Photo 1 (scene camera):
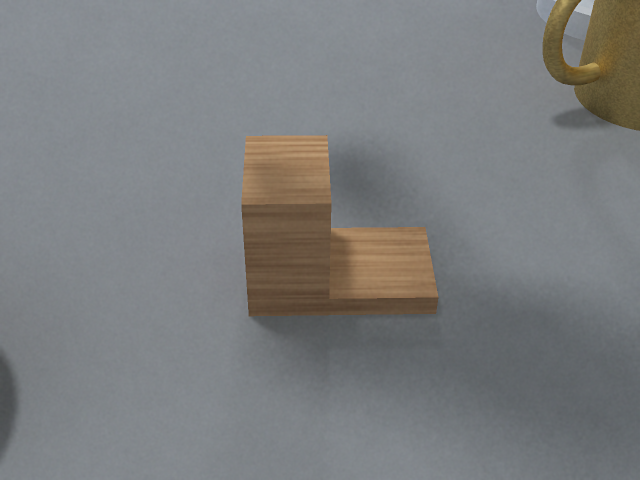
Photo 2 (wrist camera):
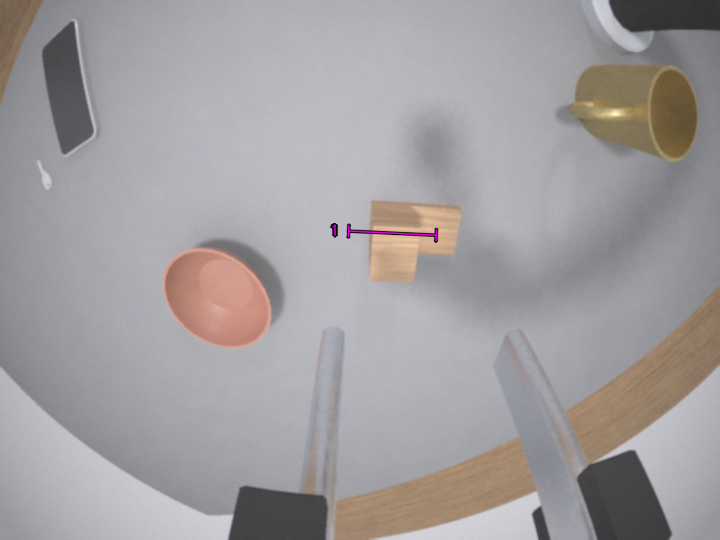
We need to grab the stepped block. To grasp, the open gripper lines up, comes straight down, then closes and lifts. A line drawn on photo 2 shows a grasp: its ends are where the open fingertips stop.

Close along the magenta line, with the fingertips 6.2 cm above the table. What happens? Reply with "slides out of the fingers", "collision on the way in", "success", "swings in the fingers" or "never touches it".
never touches it
